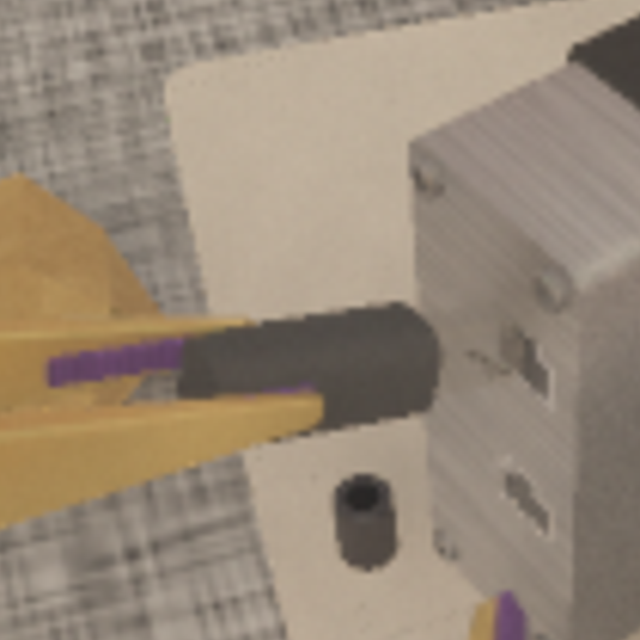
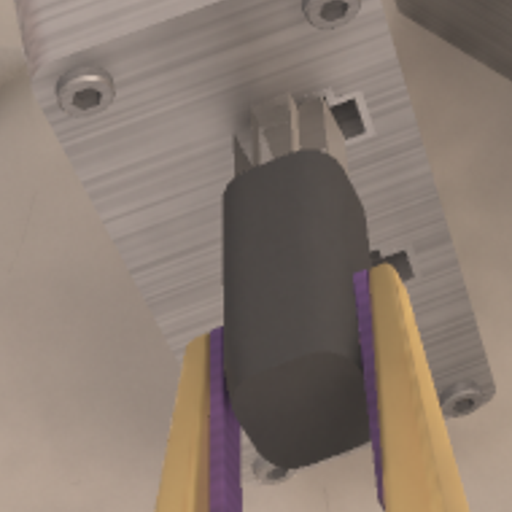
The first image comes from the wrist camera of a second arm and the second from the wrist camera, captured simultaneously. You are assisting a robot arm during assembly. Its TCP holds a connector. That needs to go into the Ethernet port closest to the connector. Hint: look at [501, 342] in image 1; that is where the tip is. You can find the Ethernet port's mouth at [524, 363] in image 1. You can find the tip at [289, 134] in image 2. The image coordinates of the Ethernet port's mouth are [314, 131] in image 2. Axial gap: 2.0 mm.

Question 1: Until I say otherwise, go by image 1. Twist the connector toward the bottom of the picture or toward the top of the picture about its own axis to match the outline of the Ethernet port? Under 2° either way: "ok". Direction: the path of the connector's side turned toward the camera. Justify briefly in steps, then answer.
Across its tip, its midline runs from [496, 367] to [506, 316]
Matched to the Ethernet port, that would run from [494, 365] to [509, 318]
So it's rolled about 8° toward the top of the picture
Answer: down

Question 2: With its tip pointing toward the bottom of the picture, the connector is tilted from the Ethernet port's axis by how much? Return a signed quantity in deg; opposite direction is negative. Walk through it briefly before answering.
Tip at [501, 342]
30 mm back along its center line: [322, 372]
If it were straight, that would be at [333, 437]
The difference has a component of 61.0 px toward the top of the picture
At about 7.22 px/mm, that's 61.0 / 7.22 = 8.4 mm
Its rear end leans asin(8.4 / 30) = 16° that way, so its tip points toward the bottom of the picture
Answer: 16

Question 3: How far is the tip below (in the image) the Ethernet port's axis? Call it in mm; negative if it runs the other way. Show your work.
Tip at [501, 342], Ethernet port at [524, 363]
Gap along the axis ≈ 2.0 mm
Pushed straight in, it lands at [512, 336]
Its miss has a component of 30.2 px toward the top of the picture
Scale that way ≈ 6.78 px/mm
Offset = 30.2 / 6.78 = 4.5 mm
Answer: -4.5

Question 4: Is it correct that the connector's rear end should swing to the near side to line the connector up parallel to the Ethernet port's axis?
no
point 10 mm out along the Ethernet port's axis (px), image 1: [470, 394]
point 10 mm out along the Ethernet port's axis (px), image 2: [336, 192]
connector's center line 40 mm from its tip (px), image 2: [303, 349]
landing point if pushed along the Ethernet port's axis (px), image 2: [285, 122]

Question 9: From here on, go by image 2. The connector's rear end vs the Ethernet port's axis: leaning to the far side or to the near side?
near side

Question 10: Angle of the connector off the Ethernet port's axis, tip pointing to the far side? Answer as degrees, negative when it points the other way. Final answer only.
17
